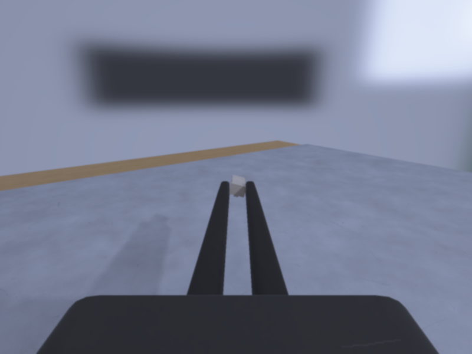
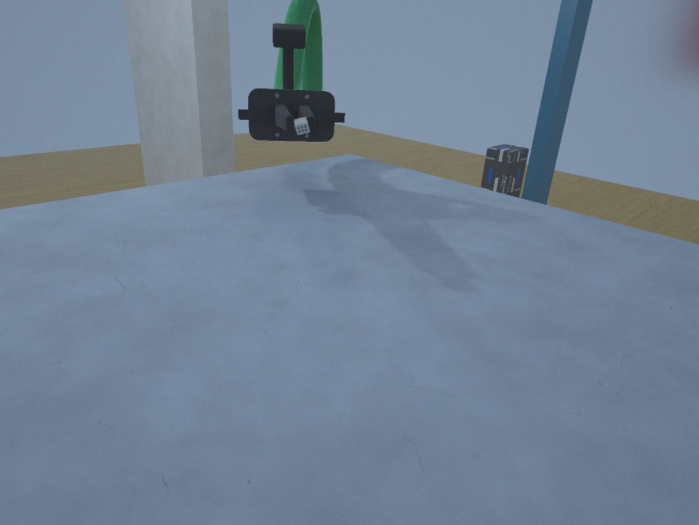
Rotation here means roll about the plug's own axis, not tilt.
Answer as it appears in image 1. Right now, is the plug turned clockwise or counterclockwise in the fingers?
Clockwise
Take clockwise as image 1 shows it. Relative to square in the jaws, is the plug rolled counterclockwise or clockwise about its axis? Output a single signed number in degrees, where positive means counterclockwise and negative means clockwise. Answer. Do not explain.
-14.8
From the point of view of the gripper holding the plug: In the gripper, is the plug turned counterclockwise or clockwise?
Clockwise
